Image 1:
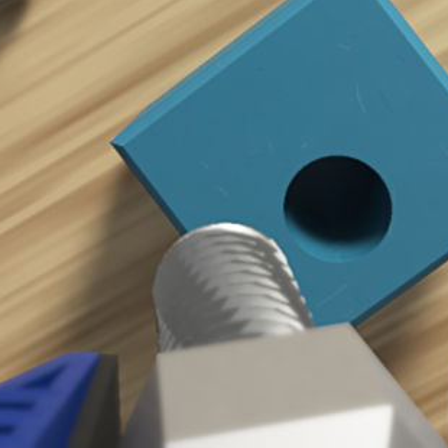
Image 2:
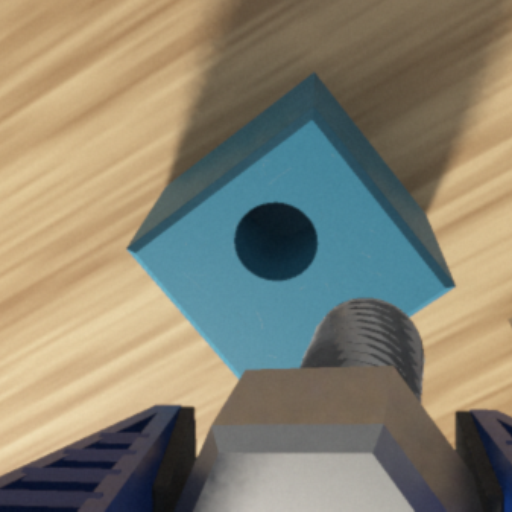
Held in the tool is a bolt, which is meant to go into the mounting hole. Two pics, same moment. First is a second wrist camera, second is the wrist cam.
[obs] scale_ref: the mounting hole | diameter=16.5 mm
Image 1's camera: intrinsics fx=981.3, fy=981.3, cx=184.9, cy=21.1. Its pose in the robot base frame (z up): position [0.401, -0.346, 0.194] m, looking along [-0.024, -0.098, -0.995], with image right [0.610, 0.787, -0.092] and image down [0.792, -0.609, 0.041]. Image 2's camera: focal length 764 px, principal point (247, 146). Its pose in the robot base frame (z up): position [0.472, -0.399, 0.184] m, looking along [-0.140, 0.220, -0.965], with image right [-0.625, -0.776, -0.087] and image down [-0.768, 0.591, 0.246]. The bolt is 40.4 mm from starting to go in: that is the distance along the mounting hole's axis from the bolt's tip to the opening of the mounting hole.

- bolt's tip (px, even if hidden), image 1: (222, 286)
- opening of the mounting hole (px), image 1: (337, 208)
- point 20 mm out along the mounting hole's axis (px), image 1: (346, 243)
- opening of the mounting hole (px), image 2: (275, 242)
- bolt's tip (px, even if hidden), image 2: (368, 348)
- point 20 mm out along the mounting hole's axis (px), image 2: (269, 285)
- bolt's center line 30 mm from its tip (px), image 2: (341, 456)
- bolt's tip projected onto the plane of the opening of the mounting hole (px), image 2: (354, 244)
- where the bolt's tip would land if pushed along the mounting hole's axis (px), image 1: (236, 205)
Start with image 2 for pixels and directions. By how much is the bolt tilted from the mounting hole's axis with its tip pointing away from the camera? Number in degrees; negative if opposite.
7
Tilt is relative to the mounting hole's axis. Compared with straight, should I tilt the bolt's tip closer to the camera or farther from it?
Closer to the camera.
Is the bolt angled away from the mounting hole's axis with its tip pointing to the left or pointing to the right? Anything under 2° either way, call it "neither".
right
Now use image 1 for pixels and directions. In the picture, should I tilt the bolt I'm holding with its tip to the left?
No
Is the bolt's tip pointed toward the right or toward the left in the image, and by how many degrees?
Toward the left, 9°
